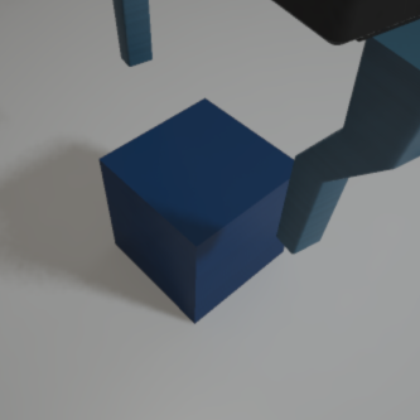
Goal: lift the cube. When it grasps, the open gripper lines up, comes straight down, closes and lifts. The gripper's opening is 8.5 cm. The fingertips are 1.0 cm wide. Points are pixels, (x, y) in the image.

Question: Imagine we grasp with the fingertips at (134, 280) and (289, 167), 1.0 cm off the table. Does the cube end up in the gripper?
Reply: Yes.
